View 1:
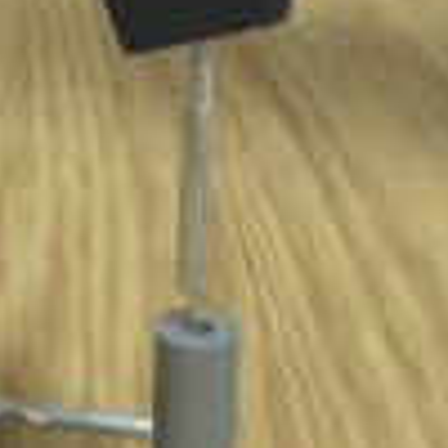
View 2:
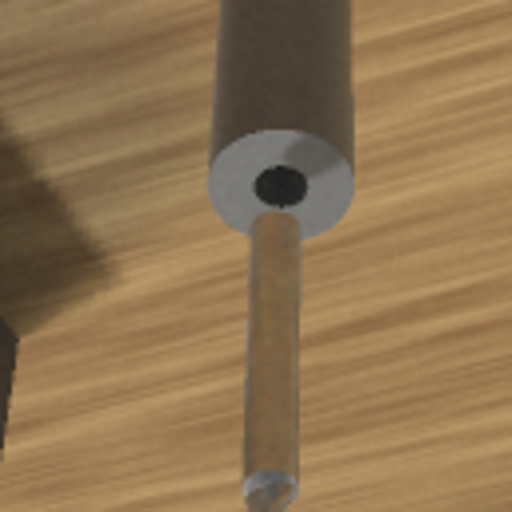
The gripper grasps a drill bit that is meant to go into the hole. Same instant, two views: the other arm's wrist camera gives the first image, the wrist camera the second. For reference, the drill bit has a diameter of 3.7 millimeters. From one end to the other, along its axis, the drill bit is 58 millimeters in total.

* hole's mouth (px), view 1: [197, 327]
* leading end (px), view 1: [191, 289]
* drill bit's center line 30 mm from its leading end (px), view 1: [199, 69]
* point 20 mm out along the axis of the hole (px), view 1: [202, 185]
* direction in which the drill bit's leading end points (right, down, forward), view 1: [-0.02, 0.91, 0.40]
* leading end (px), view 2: [275, 226]
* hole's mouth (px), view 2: [281, 187]
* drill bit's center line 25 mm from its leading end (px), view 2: [270, 482]
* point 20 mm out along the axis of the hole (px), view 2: [276, 376]
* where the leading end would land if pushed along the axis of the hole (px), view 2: [276, 177]
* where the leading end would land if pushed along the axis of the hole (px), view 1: [190, 327]

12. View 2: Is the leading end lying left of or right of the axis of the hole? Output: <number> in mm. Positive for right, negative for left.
-0.3

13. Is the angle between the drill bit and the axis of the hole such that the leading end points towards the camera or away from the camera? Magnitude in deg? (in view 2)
0 degrees

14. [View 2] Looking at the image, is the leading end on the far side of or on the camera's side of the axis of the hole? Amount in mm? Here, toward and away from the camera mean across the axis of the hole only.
camera's side, 0.9 mm

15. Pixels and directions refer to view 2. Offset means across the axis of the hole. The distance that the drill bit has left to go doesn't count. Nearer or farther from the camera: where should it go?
farther
